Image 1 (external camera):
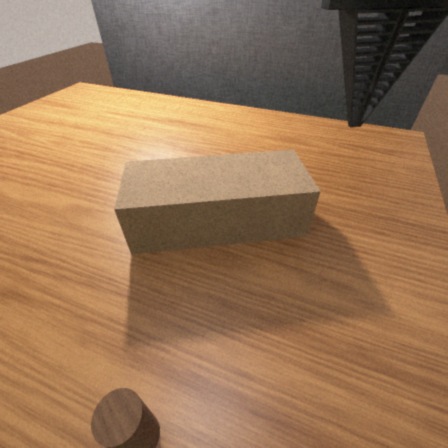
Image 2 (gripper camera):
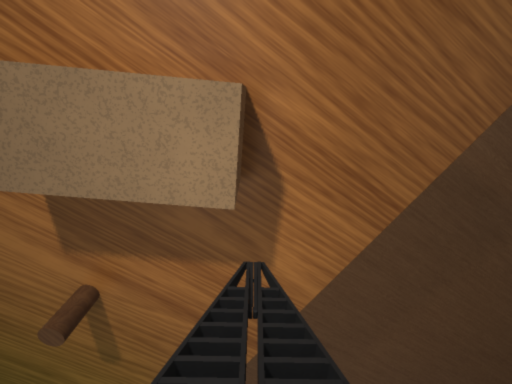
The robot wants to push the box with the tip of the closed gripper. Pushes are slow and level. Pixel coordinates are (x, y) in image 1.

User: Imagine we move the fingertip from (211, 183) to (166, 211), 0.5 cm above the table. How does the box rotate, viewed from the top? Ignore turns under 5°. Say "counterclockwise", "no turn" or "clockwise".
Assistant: counterclockwise
